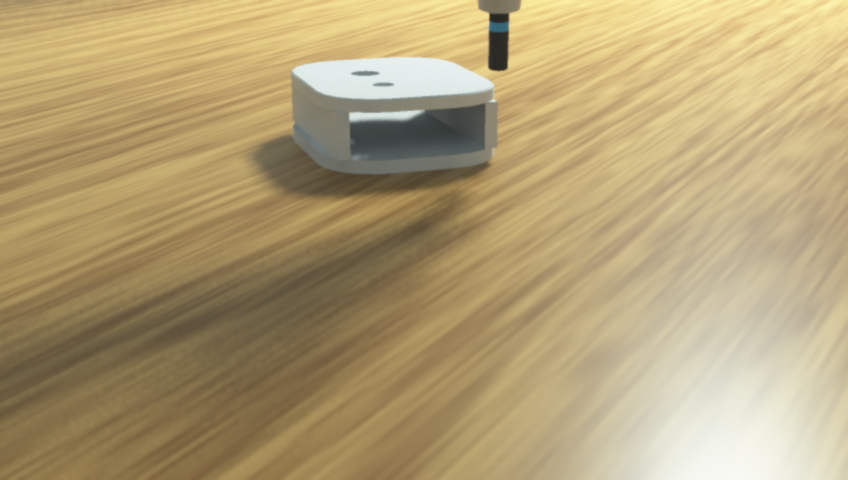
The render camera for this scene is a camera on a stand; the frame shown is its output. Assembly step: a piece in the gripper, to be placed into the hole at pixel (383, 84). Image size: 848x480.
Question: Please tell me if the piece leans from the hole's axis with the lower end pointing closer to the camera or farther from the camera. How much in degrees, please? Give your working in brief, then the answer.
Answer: If it were straight, the piece would be seen about 80° from end-on
It's seen about 72° from end-on
Its top leans 80 - 72 = 8° closer to the camera, so its lower end points farther from the camera
Final answer: 8° farther
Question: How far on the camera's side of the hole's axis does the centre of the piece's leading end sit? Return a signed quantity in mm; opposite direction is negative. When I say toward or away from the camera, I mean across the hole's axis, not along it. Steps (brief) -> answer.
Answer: Lower end at (498, 68), hole at (383, 84)
Gap along the axis ≈ 5.1 mm
Pushed straight in, it lands at (497, 90)
Its miss has a component of 6.4 px closer to the camera
Scale that way ≈ 0.83 px/mm
Offset = 6.4 / 0.83 = 7.7 mm
Final answer: 7.7
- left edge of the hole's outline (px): (372, 84)
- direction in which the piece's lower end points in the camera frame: [0.00, 0.90, 0.43]
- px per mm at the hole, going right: 4.3
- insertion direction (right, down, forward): [0.00, 0.95, 0.30]
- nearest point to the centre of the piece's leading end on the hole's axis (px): (382, 62)
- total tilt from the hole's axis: 8°
